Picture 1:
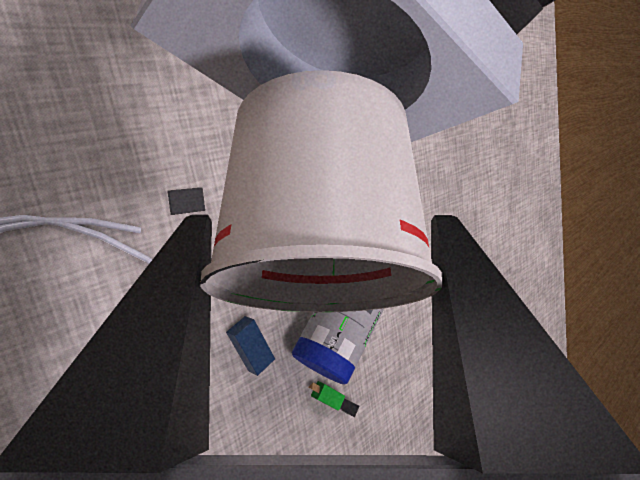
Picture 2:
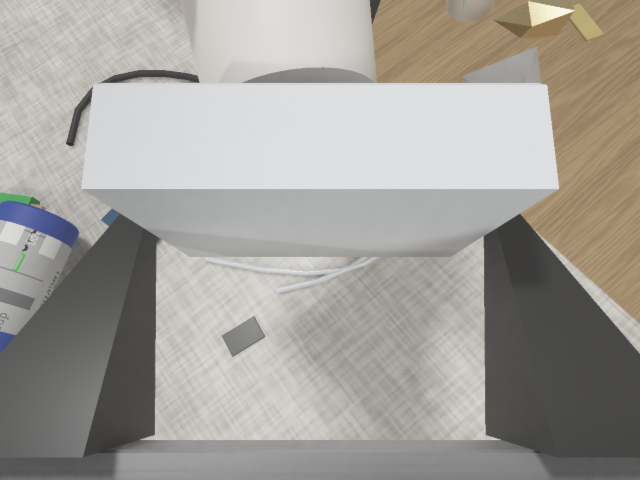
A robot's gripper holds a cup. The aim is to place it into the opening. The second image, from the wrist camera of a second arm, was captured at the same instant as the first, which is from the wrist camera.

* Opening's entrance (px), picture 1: [333, 64]
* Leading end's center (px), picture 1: [321, 128]
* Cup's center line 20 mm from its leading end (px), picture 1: [321, 202]
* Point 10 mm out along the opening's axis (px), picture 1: [324, 98]
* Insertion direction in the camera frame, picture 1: [0.21, -0.92, 0.32]
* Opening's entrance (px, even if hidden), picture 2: [313, 148]
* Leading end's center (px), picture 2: [293, 108]
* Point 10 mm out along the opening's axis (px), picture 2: [313, 107]
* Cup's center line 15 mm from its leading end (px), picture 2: [284, 50]
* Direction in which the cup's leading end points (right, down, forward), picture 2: [0.16, 0.98, -0.08]
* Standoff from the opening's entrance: 13 mm
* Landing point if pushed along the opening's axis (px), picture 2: [293, 158]
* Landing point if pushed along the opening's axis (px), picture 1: [331, 85]

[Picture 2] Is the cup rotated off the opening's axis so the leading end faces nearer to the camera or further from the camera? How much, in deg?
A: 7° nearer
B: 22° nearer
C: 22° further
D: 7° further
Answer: D

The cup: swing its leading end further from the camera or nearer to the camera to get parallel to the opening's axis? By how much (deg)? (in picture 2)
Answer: 7° nearer

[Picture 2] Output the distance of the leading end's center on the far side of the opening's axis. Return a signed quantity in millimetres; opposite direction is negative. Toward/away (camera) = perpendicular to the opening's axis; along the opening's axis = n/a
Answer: 6
